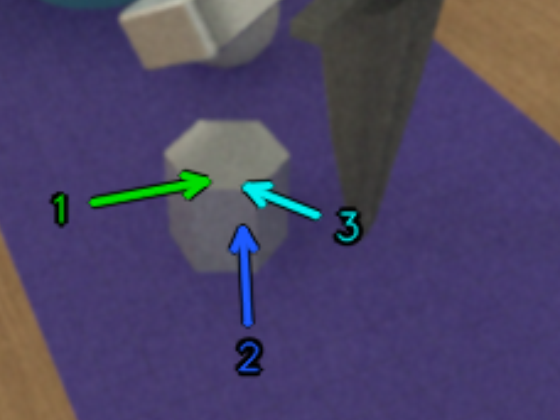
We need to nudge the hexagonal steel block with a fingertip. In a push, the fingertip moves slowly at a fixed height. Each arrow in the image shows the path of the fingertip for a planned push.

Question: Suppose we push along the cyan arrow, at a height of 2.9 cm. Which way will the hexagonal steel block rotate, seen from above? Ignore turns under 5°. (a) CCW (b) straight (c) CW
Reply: b
